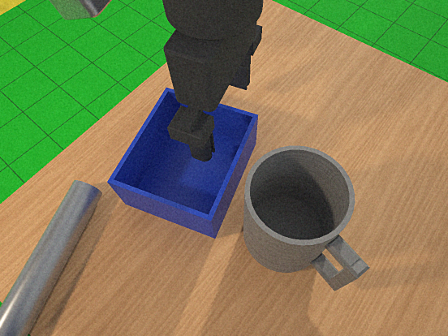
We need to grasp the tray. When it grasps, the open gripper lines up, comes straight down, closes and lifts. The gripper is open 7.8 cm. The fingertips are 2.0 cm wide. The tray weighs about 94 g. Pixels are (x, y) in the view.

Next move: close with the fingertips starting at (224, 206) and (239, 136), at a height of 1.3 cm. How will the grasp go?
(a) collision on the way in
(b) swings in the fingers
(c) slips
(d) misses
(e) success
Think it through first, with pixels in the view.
Way in: a finger hits the tray at (231, 110).
Answer: a
